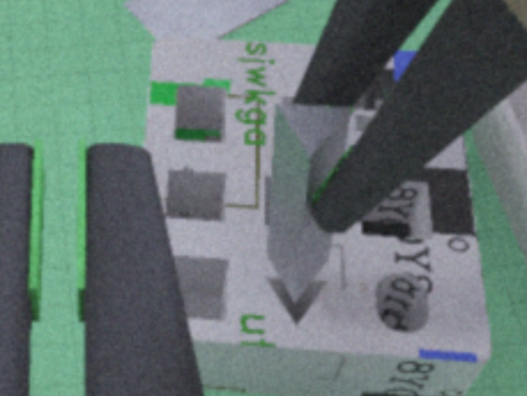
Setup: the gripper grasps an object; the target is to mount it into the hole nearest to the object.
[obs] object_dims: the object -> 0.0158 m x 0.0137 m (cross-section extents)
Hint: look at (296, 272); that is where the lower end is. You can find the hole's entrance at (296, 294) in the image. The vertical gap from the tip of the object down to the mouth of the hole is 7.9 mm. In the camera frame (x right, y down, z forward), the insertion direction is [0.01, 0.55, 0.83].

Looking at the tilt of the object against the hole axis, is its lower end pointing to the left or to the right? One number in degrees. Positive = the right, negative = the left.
5
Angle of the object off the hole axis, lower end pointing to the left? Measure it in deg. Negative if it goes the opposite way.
-5
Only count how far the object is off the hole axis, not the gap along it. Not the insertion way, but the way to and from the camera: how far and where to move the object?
1.7 mm closer to the camera
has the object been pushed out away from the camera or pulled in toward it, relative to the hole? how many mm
pushed out away from the camera, 1.7 mm
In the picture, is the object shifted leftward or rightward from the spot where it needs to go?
It's shifted leftward.
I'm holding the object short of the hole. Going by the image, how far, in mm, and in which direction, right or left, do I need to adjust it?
1.4 mm, right
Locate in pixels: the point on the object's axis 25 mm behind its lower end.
(302, 214)
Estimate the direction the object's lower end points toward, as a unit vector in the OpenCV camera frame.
[0.10, 0.57, 0.81]
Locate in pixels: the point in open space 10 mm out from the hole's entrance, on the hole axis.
(302, 274)
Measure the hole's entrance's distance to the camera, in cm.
27.3 cm
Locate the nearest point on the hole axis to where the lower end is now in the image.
(300, 278)
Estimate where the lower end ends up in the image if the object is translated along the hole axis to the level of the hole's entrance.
(292, 287)
